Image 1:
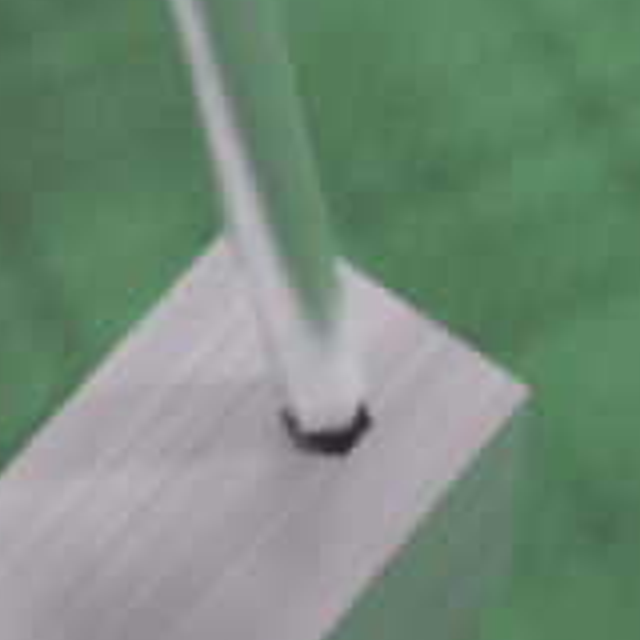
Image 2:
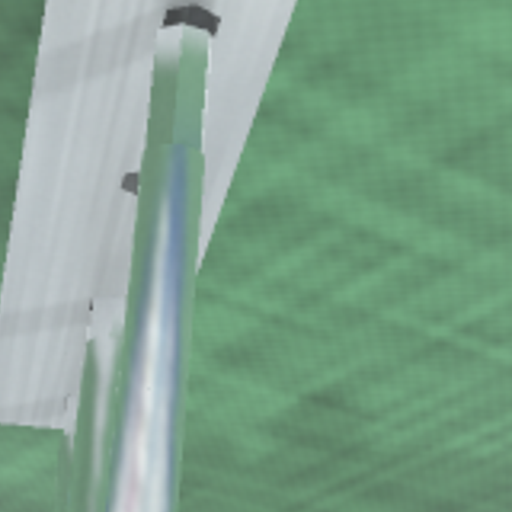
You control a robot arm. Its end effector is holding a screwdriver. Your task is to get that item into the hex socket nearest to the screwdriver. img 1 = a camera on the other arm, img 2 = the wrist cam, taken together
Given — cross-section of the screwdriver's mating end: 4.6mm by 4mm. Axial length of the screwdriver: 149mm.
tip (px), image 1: [322, 395]
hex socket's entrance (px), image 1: [326, 417]
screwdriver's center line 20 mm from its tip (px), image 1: [282, 247]
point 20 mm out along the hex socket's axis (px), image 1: [329, 219]
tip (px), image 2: [184, 35]
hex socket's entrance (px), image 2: [191, 23]
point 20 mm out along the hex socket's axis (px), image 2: [174, 254]
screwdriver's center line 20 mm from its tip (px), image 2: [161, 290]
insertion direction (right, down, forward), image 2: [0.00, -0.76, 0.65]
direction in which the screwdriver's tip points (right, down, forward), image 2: [0.04, -0.86, 0.51]
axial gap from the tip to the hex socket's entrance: 0.14 cm
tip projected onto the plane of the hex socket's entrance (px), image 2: [185, 20]
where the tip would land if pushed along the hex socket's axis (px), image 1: [322, 408]
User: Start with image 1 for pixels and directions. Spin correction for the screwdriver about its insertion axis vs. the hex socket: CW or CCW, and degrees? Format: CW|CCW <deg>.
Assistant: CW 11
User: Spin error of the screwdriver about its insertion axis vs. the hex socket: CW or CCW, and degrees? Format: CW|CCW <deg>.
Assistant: CCW 11
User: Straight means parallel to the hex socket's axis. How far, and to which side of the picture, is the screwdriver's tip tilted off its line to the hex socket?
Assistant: 6° to the right
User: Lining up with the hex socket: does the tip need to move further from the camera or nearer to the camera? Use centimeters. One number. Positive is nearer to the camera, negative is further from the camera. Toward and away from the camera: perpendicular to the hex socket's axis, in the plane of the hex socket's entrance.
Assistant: 0.05
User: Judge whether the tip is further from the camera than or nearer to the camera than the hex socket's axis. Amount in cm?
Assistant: further, 0.05 cm
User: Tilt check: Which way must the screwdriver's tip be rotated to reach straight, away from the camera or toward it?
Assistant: The tip must be rotated 8° toward the camera.
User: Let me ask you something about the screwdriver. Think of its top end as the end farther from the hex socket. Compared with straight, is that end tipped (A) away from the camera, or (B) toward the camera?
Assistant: B
